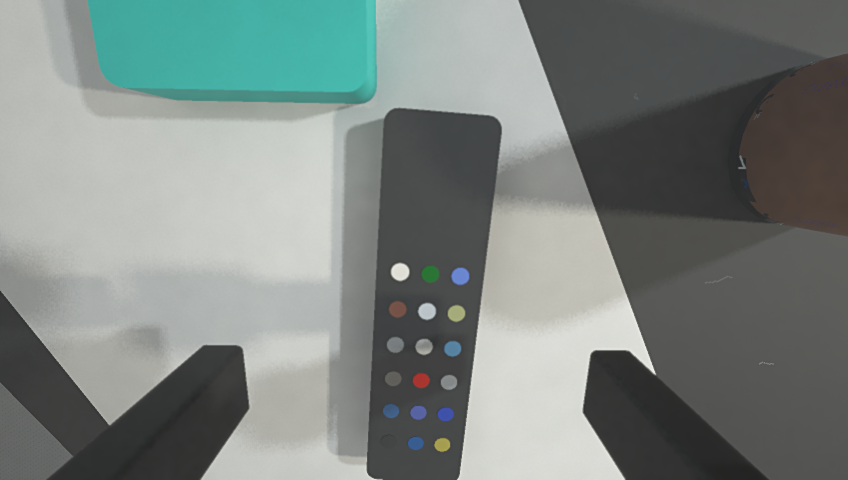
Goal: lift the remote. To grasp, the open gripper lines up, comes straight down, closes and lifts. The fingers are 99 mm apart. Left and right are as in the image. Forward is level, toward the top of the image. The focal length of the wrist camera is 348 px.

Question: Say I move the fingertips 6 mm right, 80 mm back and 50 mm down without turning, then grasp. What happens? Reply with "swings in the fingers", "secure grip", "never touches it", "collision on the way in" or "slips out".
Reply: secure grip
